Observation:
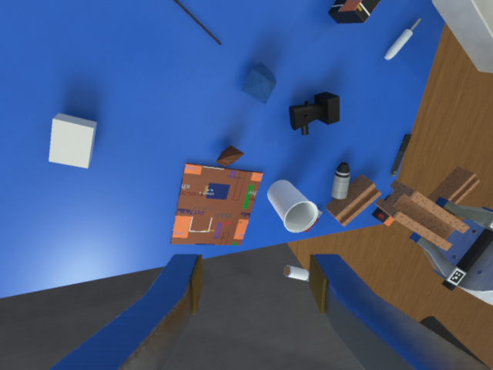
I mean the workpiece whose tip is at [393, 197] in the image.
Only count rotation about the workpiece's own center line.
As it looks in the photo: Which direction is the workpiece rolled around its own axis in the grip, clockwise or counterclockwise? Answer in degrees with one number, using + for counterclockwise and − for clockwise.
-7
